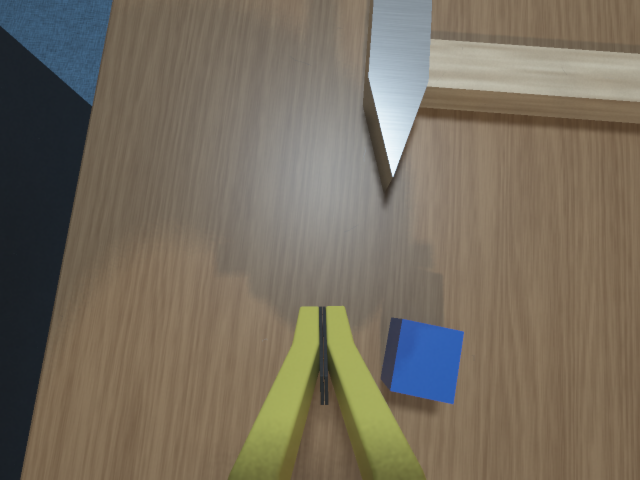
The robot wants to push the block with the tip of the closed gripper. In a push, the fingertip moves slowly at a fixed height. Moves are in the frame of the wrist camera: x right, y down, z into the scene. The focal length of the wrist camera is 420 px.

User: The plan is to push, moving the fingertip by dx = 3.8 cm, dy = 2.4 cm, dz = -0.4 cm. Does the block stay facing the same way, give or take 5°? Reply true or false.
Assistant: false

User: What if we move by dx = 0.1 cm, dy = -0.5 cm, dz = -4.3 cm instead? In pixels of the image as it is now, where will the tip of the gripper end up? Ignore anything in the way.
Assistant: (327, 328)
